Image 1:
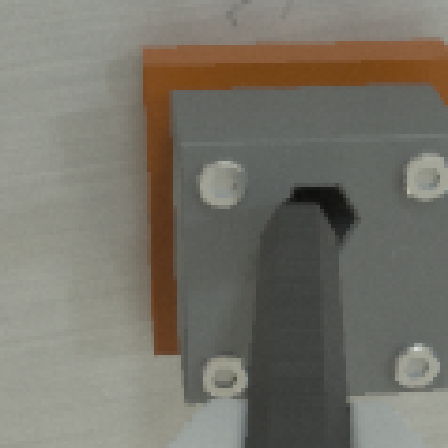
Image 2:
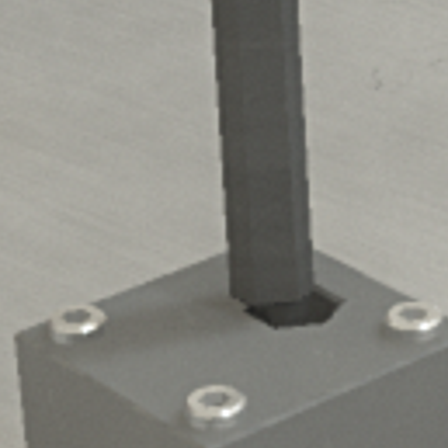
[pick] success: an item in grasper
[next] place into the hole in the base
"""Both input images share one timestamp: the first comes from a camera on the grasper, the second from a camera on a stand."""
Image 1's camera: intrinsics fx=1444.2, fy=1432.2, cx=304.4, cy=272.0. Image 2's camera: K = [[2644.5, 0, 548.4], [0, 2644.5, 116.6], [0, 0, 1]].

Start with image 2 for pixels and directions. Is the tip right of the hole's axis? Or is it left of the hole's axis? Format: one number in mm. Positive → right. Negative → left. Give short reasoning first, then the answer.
Tip at (272, 296), hole at (294, 305)
Gap along the axis ≈ 0.8 mm
Pushed straight in, it lands at (273, 302)
Its miss has a component of 21.6 px left
Scale that way ≈ 8.18 px/mm
Offset = 21.6 / 8.18 = 2.6 mm
=> -2.6

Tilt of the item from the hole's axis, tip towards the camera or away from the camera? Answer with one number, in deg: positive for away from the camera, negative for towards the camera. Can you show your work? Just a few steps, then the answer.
Tip at (272, 296)
30 mm back along its center line: (258, 59)
If it were straight, that would be at (259, 71)
The difference has a component of 15.4 px away from the camera
At about 3.18 px/mm, that's 15.4 / 3.18 = 4.8 mm
Its tail end leans asin(4.8 / 30) = 9° that way, so its tip points towards the camera
=> -9

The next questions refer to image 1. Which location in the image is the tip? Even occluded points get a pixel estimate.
(298, 233)

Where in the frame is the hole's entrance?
(316, 221)

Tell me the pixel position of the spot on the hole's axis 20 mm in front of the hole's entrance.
(338, 283)

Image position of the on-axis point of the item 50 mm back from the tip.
(297, 383)

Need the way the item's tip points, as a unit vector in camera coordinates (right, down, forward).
[0.00, -0.34, 0.94]

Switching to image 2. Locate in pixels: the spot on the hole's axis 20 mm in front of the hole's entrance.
(286, 157)

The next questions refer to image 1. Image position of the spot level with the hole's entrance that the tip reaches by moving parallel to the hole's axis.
(297, 231)

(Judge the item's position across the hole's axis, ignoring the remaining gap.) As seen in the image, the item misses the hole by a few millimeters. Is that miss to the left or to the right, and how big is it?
To the left, 2.8 mm

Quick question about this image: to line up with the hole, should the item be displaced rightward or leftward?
It should be displaced rightward.

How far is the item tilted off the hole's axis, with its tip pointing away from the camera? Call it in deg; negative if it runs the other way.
7
